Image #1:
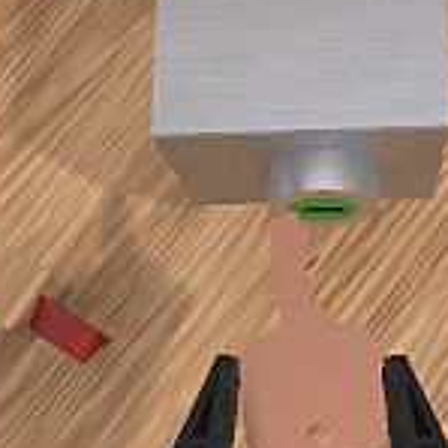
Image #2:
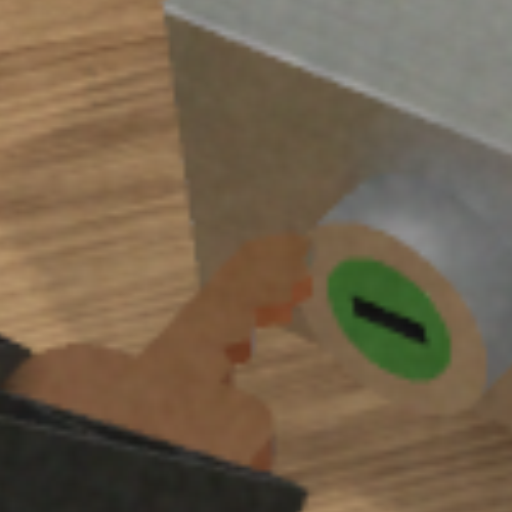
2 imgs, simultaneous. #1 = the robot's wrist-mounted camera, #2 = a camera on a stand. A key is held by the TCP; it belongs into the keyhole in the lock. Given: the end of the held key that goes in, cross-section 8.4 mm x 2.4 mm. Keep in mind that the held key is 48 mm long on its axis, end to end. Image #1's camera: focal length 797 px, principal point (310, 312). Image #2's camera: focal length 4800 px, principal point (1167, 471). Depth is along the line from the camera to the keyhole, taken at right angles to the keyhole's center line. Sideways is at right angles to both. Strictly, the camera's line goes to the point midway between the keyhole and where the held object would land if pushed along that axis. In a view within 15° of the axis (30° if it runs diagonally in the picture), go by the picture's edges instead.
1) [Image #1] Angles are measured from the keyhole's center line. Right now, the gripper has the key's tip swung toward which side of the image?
Left
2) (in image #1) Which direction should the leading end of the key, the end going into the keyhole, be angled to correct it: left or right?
right
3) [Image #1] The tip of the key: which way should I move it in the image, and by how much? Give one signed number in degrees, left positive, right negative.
-7°
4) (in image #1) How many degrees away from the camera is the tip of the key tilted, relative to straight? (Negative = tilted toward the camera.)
6°
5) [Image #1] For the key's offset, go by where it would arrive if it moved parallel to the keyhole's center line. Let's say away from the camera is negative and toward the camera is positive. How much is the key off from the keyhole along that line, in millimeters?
+9.6 mm
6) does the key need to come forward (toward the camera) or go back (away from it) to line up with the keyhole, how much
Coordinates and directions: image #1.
back, 9.6 mm
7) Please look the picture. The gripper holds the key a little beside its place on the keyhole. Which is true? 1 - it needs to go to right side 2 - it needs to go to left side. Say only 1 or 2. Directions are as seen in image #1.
1
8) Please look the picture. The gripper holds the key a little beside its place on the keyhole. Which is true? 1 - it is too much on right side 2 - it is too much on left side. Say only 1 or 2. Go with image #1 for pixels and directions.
2
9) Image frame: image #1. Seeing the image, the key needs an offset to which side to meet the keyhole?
The right
